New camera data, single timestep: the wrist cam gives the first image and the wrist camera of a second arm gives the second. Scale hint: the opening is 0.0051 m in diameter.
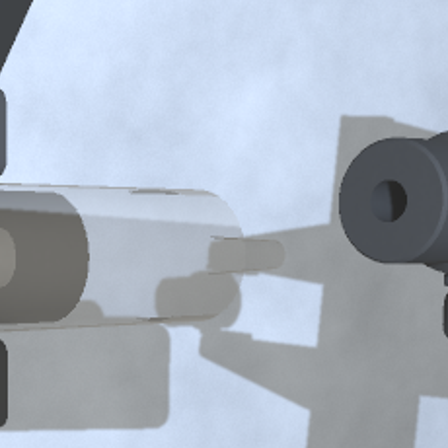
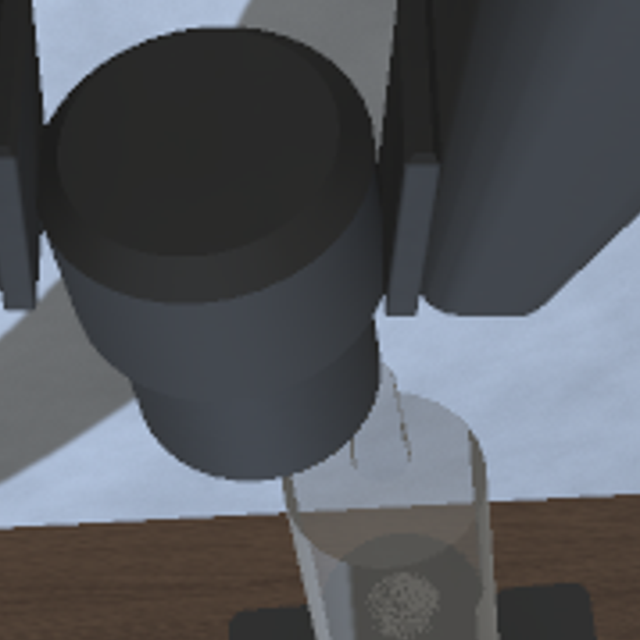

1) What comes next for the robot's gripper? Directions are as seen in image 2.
Tilt the gripped syringe's tail end 2 degrees away from the camera, pivoting on its leading end. Shift the gripped syringe 7 mm left and 5 mm towards the camera. Then slide it straight in.
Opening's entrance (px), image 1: [388, 201]
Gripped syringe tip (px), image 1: [273, 254]
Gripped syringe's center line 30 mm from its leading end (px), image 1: [73, 256]
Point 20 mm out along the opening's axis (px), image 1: [265, 199]
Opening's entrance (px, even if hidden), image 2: [259, 375]
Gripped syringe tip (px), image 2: [369, 381]
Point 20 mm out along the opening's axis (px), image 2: [297, 521]
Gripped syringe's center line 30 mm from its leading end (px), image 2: [400, 586]
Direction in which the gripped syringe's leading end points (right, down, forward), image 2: [-0.13, -0.59, -0.80]
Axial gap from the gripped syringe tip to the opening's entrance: 12 mm
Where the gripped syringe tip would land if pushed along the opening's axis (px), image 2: [352, 281]
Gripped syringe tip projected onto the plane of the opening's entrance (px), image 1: [346, 253]

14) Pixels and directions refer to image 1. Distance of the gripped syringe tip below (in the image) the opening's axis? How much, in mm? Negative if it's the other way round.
6

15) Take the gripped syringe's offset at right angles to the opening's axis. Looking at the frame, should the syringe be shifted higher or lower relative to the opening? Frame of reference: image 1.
Higher
